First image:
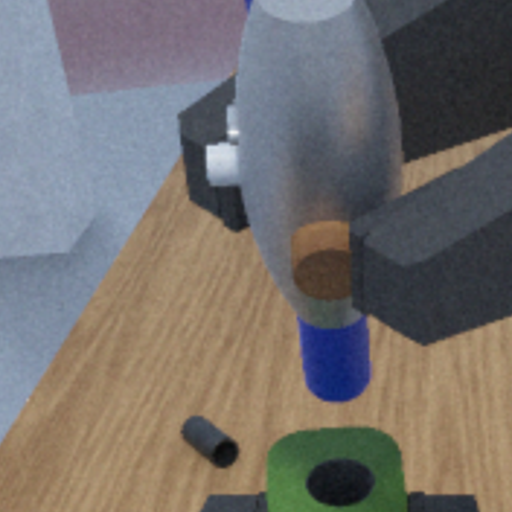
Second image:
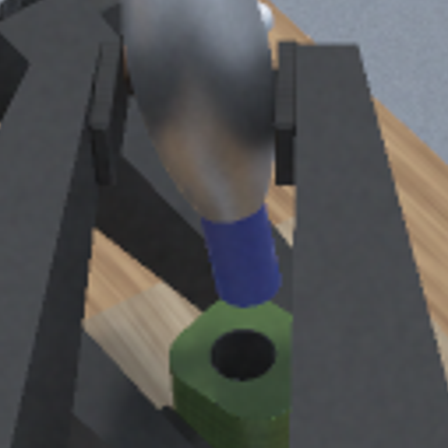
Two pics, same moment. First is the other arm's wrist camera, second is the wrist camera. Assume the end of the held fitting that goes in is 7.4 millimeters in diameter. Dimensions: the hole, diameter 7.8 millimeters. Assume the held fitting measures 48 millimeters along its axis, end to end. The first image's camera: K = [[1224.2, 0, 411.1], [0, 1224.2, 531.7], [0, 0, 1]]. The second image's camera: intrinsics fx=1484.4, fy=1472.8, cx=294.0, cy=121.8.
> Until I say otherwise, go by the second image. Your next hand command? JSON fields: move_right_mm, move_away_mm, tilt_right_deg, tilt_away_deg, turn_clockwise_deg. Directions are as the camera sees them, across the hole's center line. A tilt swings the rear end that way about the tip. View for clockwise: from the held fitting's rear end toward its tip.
{"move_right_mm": -1.2, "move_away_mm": 1.7, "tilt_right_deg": 8, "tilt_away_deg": -8, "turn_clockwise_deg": 0}
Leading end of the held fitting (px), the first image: x=337, y=377
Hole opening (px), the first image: x=340, y=482
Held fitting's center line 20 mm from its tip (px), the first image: x=327, y=248
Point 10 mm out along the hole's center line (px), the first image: x=336, y=419
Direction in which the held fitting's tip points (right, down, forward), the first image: [0.00, 0.52, 0.85]
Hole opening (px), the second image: x=242, y=354
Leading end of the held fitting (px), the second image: x=249, y=287
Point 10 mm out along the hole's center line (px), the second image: x=240, y=300
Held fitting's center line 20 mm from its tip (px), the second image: x=218, y=147
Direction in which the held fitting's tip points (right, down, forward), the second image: [0.15, 0.82, 0.55]
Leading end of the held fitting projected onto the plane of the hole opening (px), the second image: x=252, y=365
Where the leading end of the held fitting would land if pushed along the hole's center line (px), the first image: x=343, y=469
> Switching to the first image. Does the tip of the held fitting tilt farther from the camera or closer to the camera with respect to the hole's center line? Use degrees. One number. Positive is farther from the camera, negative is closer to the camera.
11.3
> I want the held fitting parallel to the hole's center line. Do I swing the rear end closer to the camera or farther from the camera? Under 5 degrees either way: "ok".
Farther
